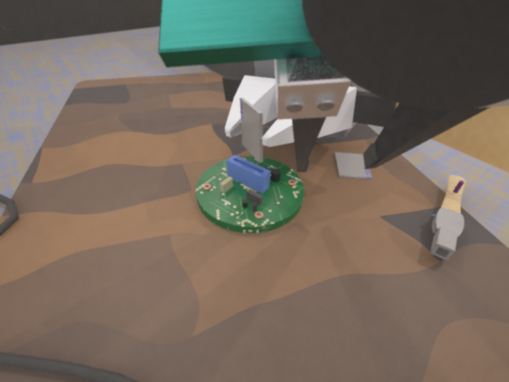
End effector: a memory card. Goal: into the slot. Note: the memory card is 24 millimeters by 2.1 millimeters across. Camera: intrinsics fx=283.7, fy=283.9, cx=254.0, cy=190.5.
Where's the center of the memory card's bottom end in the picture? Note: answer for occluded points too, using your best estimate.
(252, 153)
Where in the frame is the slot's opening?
(248, 165)
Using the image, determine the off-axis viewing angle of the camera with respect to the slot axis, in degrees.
54.1°
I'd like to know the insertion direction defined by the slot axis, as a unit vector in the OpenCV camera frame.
[-0.02, 0.75, 0.66]
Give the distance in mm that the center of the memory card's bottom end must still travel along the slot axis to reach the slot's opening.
11 mm
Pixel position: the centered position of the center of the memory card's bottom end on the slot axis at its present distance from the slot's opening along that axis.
(248, 150)
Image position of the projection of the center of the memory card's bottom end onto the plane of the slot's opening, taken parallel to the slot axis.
(251, 167)
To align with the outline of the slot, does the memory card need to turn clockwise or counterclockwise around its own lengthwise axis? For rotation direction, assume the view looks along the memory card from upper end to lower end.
Counterclockwise
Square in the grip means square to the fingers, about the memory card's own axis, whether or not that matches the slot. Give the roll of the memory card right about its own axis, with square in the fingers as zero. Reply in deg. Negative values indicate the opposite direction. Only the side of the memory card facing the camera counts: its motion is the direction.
-28.3
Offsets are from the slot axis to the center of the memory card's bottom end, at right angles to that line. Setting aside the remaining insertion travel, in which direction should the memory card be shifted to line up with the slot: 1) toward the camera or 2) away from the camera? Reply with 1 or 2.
2
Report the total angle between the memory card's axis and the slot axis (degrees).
2.4°
